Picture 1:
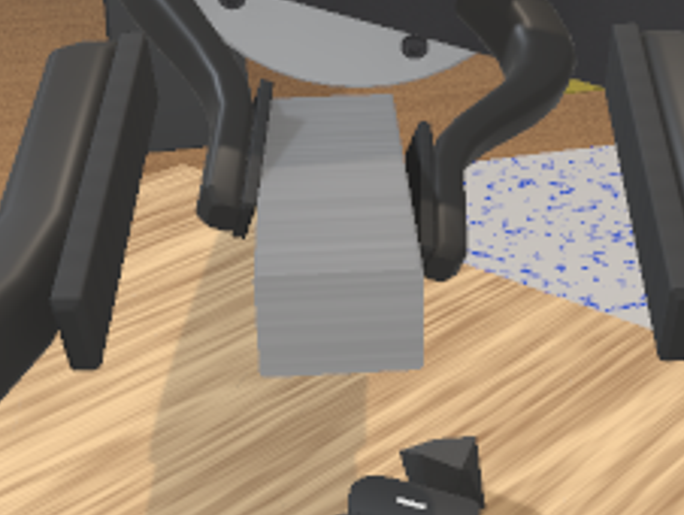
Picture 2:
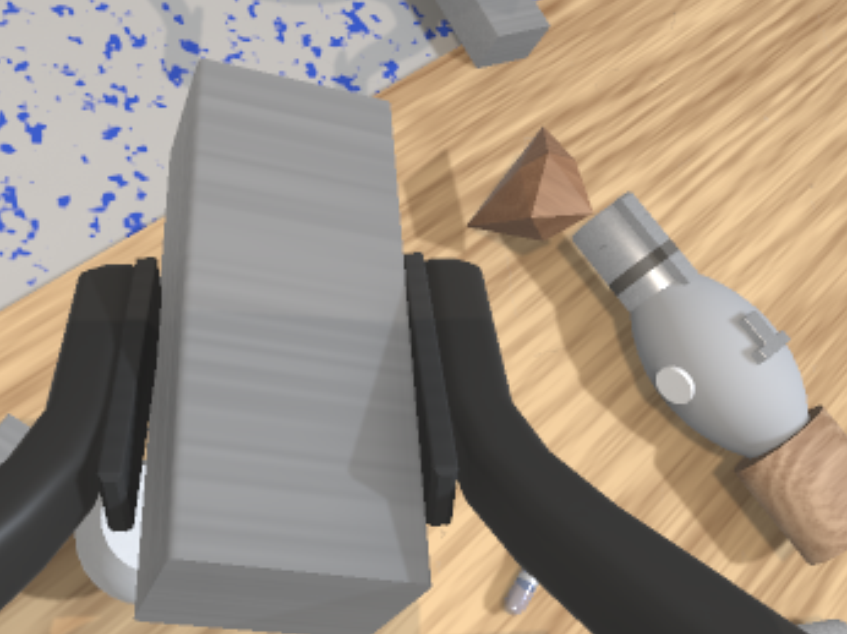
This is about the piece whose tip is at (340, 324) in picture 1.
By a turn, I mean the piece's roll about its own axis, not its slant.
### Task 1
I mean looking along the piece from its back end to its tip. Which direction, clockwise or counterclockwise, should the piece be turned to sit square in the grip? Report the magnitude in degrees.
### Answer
18° counterclockwise
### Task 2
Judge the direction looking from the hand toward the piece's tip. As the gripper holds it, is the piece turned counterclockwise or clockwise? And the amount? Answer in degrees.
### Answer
18° clockwise
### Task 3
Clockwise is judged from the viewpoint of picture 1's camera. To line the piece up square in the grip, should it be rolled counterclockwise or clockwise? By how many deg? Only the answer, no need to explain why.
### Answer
18° clockwise
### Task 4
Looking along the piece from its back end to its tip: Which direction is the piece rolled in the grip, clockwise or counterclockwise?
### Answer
clockwise
